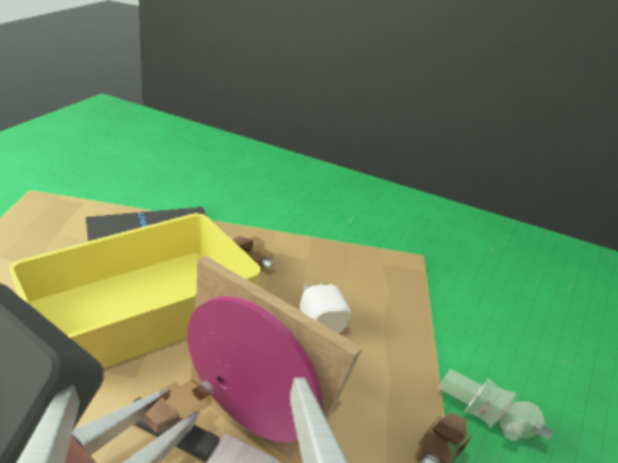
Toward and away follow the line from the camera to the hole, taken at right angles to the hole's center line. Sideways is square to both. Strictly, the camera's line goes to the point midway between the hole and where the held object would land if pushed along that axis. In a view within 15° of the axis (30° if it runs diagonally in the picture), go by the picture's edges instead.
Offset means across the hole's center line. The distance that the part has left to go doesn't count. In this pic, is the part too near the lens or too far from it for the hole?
Too far
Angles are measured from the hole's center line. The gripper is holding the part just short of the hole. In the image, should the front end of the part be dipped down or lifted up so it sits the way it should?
up
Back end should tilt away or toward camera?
away
